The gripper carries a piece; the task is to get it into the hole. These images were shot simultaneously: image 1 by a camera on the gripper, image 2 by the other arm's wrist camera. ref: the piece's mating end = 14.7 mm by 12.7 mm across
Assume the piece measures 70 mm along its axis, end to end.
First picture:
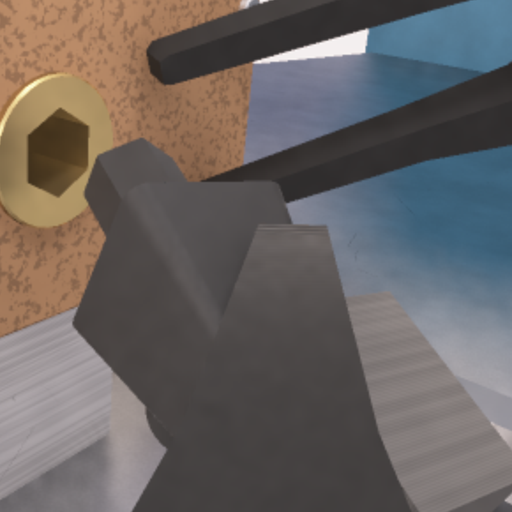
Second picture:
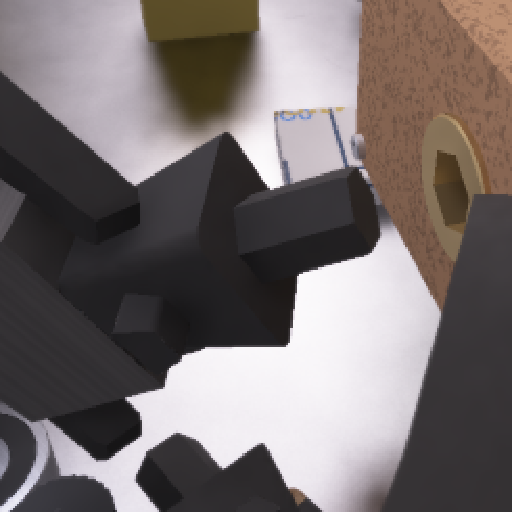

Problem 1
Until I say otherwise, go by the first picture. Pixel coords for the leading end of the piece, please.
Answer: (126, 173)

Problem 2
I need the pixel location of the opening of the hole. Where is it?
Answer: (59, 153)

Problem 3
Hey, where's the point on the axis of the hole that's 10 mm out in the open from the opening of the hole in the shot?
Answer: (105, 167)

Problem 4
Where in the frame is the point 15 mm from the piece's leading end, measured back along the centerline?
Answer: (167, 241)

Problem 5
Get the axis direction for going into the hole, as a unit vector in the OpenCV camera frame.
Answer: [-0.84, -0.27, 0.46]

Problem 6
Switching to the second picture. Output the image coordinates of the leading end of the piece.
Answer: (364, 208)

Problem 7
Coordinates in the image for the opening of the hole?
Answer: (450, 191)

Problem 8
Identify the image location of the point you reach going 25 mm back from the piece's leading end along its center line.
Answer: (217, 249)

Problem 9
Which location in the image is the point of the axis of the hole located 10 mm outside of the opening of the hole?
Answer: (392, 203)

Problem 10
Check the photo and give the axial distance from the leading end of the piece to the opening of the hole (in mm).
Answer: 14 mm

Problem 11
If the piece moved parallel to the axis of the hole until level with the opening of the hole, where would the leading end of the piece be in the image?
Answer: (450, 191)

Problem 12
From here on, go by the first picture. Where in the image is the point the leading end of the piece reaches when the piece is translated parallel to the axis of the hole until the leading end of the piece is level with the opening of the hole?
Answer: (59, 152)

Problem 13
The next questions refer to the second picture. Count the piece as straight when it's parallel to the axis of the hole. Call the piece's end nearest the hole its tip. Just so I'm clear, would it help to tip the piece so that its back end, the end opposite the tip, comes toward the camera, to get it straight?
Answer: Yes

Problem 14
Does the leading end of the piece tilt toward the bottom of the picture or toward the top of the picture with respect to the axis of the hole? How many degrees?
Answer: Up, 5°

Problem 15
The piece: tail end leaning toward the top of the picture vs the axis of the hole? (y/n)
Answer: No

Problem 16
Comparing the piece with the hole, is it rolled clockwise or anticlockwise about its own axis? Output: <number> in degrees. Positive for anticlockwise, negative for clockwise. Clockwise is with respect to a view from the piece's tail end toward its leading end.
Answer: 0

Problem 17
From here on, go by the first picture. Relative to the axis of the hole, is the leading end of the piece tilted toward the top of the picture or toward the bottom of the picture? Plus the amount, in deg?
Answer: Up, 31°

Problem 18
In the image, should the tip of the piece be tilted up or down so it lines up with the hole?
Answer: down

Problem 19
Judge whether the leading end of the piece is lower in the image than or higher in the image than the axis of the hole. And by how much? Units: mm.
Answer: 0 mm

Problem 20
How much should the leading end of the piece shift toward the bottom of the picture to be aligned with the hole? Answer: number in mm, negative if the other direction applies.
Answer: 0
